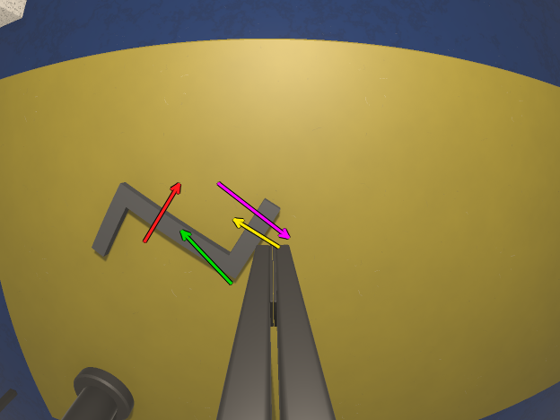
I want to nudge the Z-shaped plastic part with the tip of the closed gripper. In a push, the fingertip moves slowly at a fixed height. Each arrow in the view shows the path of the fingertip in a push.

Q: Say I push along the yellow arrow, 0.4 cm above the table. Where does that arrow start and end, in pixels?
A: From (278, 246) to (234, 219)

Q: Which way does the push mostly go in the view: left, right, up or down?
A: left

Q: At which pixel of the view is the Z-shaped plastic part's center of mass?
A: (177, 229)

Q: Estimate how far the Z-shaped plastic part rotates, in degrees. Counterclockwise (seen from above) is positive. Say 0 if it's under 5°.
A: 10
